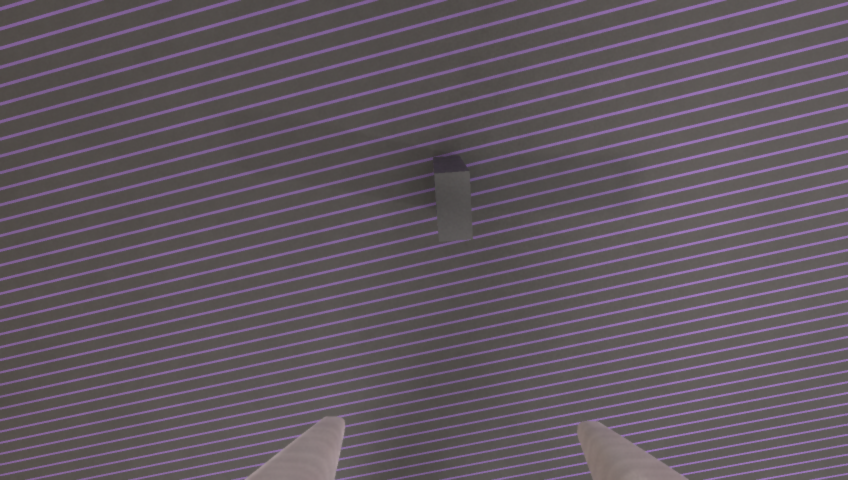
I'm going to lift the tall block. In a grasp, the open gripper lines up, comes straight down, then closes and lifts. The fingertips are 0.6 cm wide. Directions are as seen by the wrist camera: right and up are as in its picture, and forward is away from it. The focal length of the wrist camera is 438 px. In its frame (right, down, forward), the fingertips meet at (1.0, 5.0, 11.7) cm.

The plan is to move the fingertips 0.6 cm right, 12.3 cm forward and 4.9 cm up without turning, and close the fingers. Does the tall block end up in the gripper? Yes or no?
No

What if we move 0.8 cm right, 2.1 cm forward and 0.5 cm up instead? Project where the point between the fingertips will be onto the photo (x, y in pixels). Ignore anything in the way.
(479, 380)

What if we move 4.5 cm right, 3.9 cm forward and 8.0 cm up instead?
(578, 155)

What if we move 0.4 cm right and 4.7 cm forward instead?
(459, 372)

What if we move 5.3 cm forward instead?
(449, 368)

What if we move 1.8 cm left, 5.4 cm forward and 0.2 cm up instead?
(403, 362)

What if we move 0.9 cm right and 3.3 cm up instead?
(494, 303)
